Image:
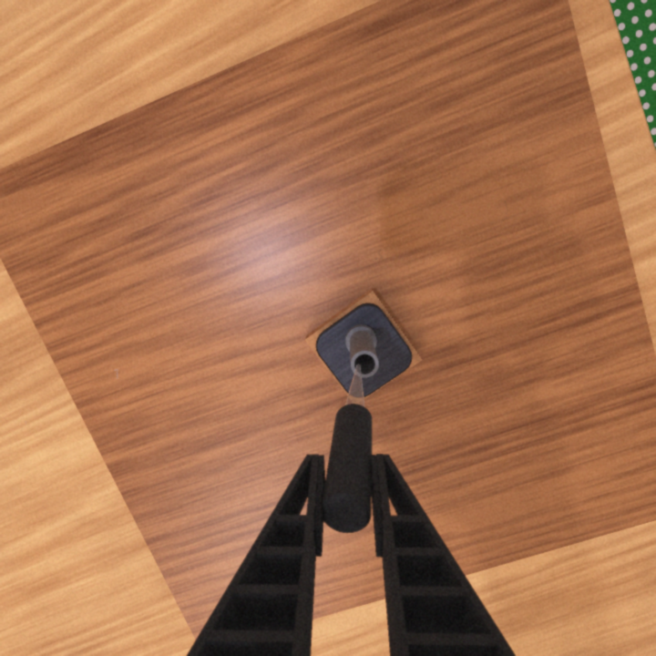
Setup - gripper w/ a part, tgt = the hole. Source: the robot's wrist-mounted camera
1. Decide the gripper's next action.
Swing the part's rear end 5.0 degrees right and 8.5 degrees to the near side, pivoting on its leading end. Move the part 3 mm right. Then guide it straight in.
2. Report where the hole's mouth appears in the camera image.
(364, 364)
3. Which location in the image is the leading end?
(358, 365)
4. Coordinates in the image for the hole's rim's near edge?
(363, 354)
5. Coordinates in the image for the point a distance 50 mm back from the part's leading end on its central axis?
(352, 438)
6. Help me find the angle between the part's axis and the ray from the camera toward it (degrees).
25.6 degrees
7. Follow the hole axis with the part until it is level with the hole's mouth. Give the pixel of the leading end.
(358, 364)
